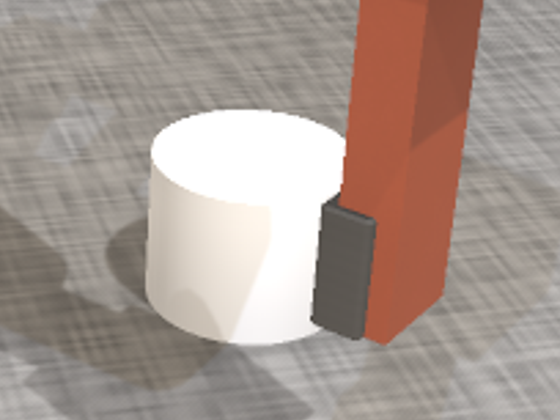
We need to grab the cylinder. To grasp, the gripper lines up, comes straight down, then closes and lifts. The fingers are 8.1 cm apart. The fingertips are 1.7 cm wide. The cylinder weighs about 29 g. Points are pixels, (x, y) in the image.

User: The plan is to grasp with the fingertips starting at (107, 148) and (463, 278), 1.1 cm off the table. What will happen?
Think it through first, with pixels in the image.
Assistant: Way in: clear.
The fingers overlap it by 1.8 cm from their tips.
Width at the pads: 3.5 cm
Once gripped, the pads press on it about 15° from head-on.
Weight: about 29 g
Center of mass: (249, 224), 1.3 cm horizontally from the middle of where it's gripped
The pads can hold that.
Answer: It's held firmly, and lifts cleanly.
